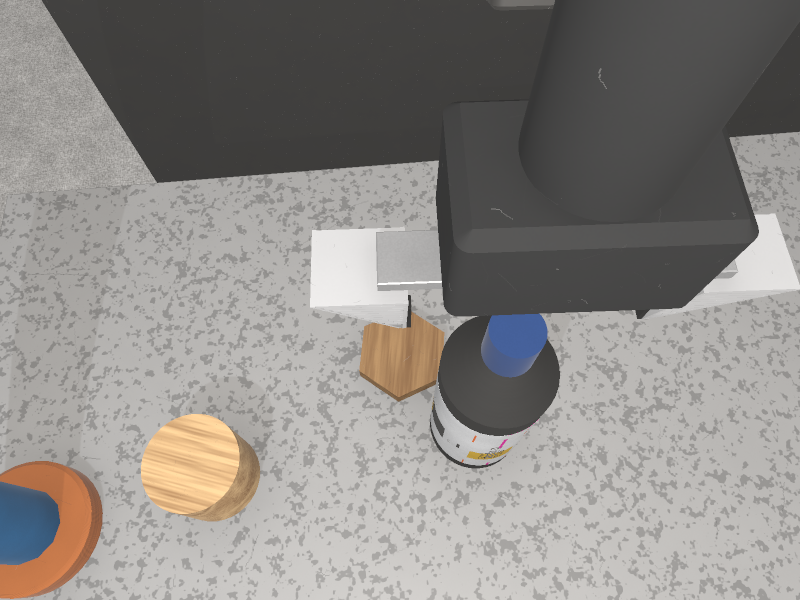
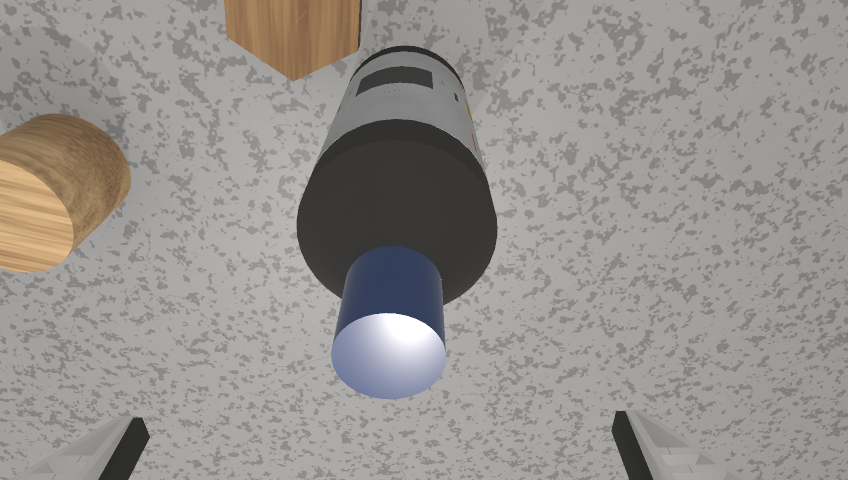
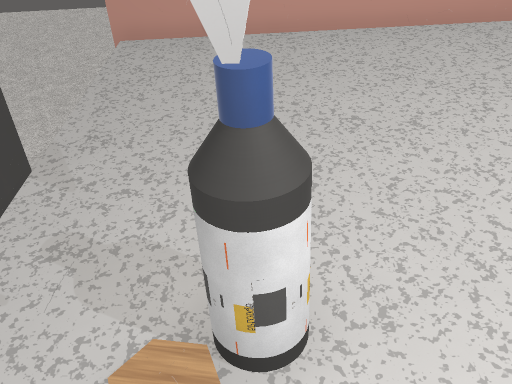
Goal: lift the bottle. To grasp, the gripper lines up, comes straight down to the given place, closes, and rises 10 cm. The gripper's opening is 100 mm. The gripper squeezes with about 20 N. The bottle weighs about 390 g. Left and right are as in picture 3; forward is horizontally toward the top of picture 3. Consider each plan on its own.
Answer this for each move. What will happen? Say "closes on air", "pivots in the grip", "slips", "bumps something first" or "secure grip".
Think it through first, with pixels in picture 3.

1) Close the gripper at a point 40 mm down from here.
Open fingertips: [239, 152] and [252, 63]
Their height above the table: 176 mm
Way in: clear.
The fingers overlap it by 21 mm from their tips.
Width at the pads: 27 mm
Once gripped, the pads press on it head-on.
Weight: about 390 g
Center of mass: [255, 244], 2 mm horizontally from the middle of where it's gripped
The pads can hold that.
Answer: secure grip

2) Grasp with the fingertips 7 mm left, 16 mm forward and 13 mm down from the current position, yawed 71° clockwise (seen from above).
Open fingertips: [126, 51] and [324, 23]
Their height above the table: 203 mm
Way in: clear.
Between the pads: nothing. They close 6 mm short of it.
Answer: closes on air

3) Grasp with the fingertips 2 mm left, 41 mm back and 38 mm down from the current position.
Open fingertips: [228, 211] and [247, 90]
Their height above the table: 178 mm
Way in: a finger hits the bottle at [239, 52].
Answer: bumps something first

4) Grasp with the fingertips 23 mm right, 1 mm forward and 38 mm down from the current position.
Open fingertips: [294, 144] and [291, 57]
Their height above the table: 178 mm
Way in: clear.
Between the pads: nothing. They close 6 mm to the side of it.
Answer: closes on air
